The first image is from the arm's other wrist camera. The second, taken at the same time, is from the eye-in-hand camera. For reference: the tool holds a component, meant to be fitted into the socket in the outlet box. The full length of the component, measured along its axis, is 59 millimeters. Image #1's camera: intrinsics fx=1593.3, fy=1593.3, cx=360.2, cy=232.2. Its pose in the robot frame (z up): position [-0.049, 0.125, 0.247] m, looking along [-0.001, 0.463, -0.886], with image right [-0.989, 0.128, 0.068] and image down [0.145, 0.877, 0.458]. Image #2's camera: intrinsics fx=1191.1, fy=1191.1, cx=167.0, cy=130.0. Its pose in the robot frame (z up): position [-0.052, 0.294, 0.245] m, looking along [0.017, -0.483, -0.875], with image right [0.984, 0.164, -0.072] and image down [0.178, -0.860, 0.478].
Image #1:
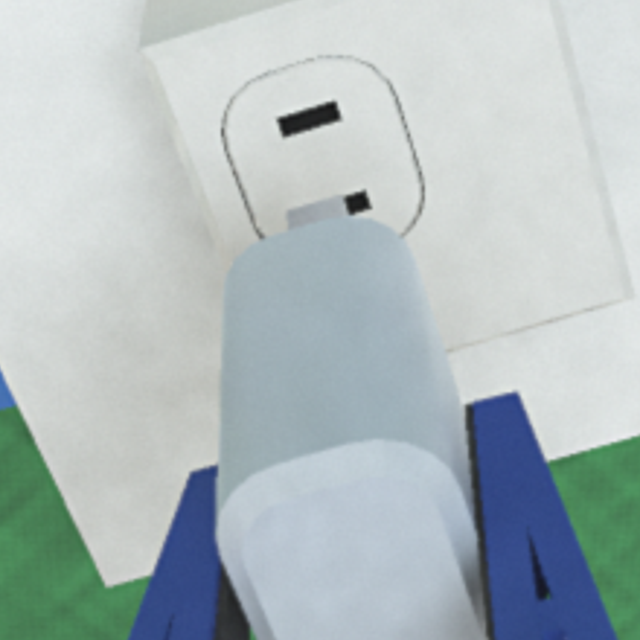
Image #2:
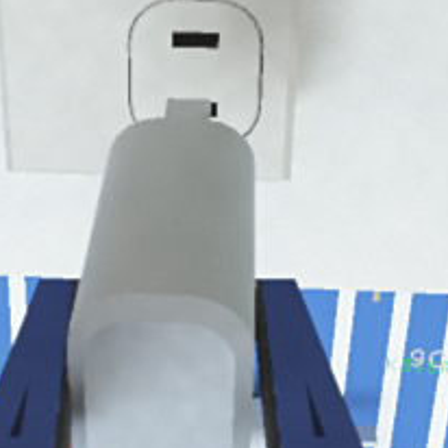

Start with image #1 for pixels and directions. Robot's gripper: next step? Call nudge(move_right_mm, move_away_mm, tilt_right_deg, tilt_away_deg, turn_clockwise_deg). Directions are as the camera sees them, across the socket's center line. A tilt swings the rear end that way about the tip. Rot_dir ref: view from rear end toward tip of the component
nudge(0.2, -0.5, 0, 0, 0)

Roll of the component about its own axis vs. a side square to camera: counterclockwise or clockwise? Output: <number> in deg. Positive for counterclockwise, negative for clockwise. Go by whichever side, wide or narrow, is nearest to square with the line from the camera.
+12
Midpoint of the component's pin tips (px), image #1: (333, 255)
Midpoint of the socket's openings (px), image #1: (324, 164)
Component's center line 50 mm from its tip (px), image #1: (363, 539)
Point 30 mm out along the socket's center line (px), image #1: (338, 282)
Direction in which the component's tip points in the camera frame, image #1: [-0.06, -0.46, 0.89]
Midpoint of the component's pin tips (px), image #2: (188, 140)
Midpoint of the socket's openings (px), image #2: (195, 75)
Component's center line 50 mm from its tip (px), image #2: (165, 361)
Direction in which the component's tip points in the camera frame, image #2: [0.07, -0.48, 0.87]
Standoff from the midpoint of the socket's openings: 23 mm
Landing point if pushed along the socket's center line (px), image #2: (196, 72)
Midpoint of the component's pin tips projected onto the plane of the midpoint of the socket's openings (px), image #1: (323, 168)
